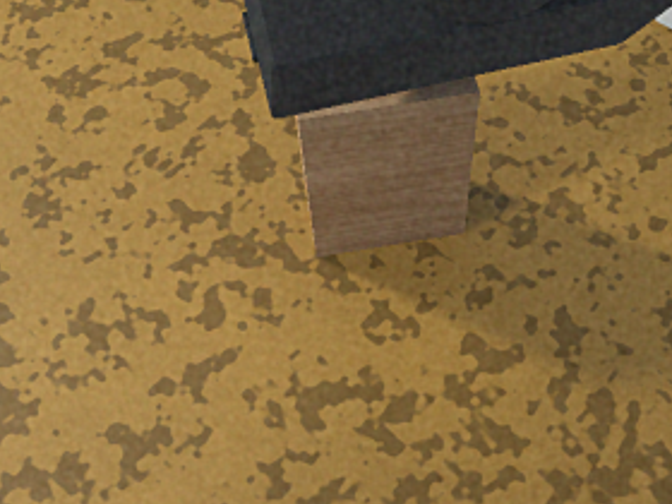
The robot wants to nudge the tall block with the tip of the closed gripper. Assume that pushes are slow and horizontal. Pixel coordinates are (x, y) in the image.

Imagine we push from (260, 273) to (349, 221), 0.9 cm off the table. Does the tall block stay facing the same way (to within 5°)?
Yes.
